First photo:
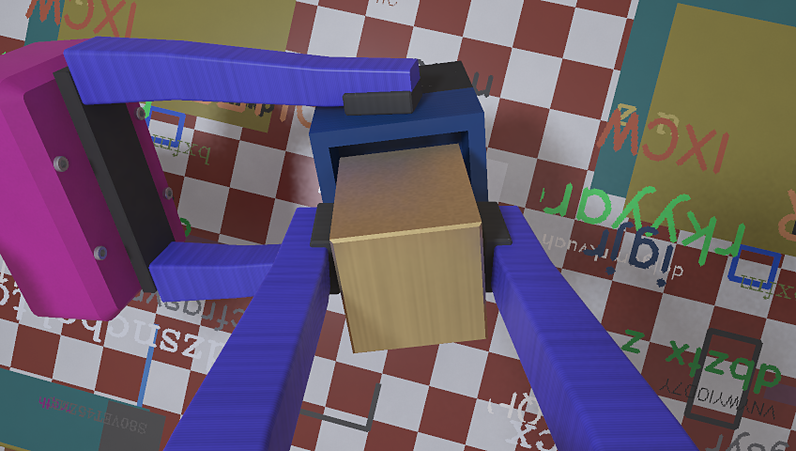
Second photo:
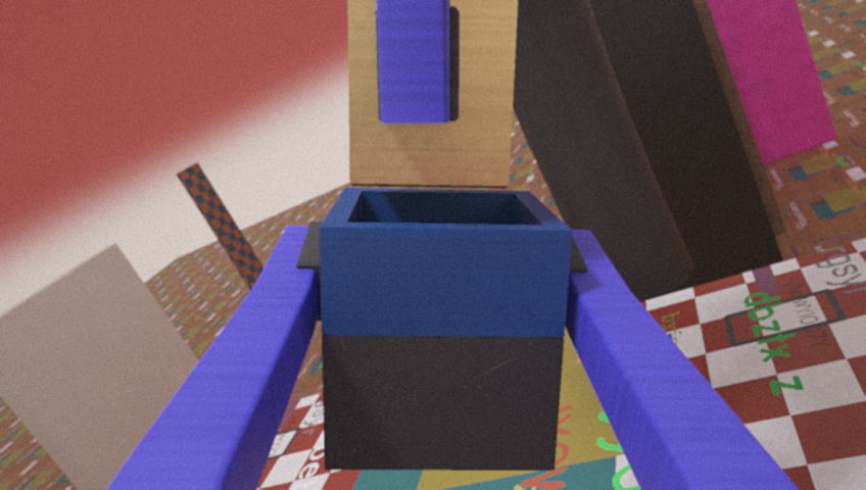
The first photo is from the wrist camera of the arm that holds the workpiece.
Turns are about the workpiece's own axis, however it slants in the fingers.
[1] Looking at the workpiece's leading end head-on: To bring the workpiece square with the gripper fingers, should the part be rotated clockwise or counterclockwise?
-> Counterclockwise
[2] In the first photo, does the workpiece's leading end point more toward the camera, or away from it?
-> Away
